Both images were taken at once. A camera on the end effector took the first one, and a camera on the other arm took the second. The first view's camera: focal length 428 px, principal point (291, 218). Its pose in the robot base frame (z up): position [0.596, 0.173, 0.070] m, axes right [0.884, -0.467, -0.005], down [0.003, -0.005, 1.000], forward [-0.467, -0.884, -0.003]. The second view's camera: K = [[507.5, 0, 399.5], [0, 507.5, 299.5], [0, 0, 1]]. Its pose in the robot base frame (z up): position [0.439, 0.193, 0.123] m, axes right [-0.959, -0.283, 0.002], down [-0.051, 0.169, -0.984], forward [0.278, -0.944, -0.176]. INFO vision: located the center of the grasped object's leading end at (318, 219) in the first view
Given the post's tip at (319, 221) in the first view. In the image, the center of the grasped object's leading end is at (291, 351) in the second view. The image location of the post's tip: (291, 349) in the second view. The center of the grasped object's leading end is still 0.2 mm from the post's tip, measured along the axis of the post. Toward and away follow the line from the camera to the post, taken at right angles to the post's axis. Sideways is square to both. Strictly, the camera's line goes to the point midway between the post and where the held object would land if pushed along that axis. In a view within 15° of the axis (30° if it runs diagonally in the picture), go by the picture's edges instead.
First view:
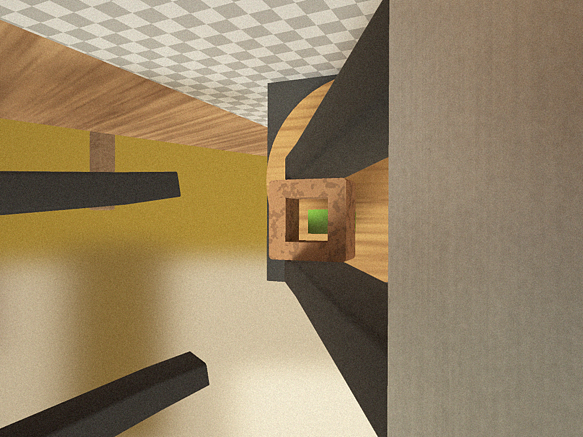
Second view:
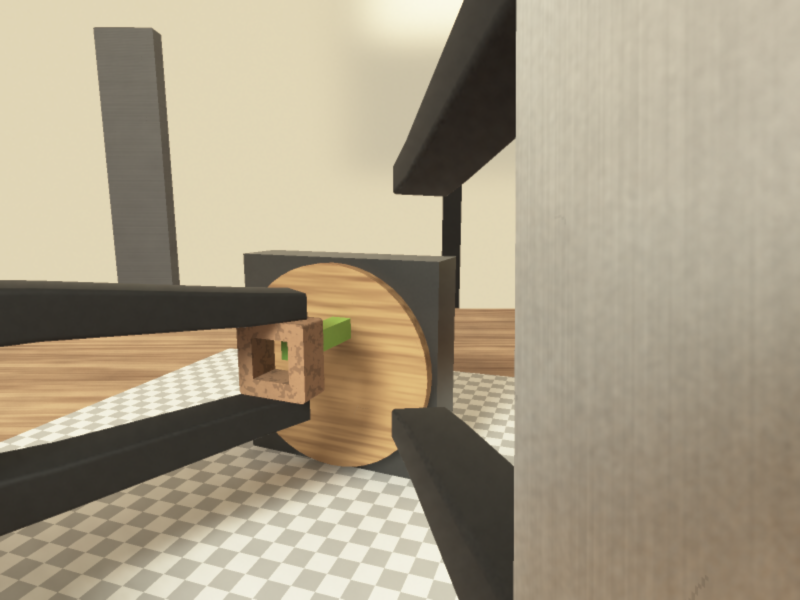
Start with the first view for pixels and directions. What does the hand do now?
It's lined up and straight, so push it straight on.
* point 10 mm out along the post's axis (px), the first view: (310, 221)
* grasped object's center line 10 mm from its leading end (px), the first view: (309, 219)
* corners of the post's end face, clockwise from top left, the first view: (308, 209), (331, 209), (331, 234), (307, 233)
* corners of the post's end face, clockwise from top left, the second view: (280, 336), (301, 338), (301, 362), (281, 359)
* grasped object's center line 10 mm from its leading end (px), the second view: (275, 358)
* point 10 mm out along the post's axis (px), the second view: (275, 356)
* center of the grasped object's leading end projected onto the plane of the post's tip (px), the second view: (292, 351)
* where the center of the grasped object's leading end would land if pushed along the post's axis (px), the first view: (318, 219)
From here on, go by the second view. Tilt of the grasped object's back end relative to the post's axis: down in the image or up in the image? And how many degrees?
0 degrees
